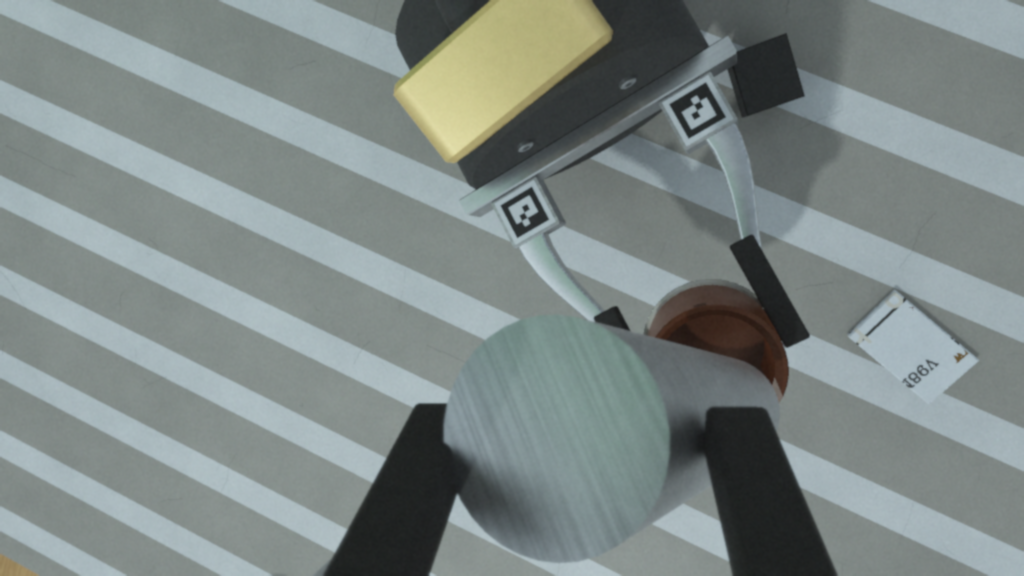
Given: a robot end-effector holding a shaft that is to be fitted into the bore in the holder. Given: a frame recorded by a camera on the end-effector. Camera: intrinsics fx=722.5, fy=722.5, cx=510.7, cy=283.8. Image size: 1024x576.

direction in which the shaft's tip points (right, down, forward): [0.43, 0.13, 0.89]
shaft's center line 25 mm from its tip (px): (705, 412)
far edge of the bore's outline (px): (727, 424)
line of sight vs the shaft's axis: 9°
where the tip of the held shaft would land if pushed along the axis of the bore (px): (718, 386)
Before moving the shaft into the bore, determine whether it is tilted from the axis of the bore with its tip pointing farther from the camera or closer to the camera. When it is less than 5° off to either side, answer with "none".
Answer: farther
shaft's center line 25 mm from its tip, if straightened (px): (732, 453)
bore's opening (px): (716, 371)
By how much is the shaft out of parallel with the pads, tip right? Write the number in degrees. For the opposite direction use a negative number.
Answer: 17
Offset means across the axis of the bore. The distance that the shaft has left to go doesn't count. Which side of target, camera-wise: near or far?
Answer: Far.
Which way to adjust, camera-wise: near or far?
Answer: Near.
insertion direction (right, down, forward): [0.20, -0.22, 0.95]
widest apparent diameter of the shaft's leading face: 110 px
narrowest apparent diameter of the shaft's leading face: 104 px
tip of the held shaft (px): (723, 410)
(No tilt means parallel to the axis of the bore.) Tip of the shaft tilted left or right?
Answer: Right
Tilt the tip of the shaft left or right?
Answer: Left
